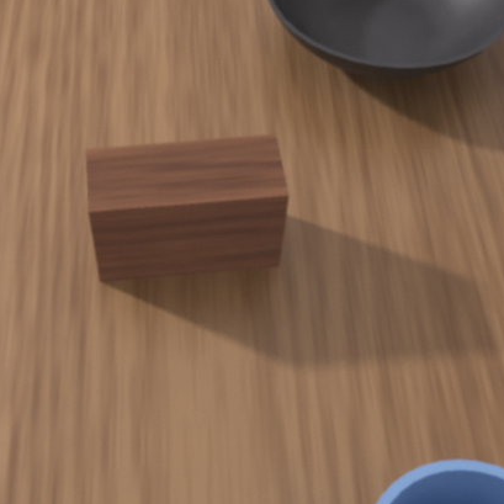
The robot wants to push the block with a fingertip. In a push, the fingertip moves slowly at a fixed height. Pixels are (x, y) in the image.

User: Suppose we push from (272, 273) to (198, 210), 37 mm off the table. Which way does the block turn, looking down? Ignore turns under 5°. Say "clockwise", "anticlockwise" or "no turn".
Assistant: anticlockwise
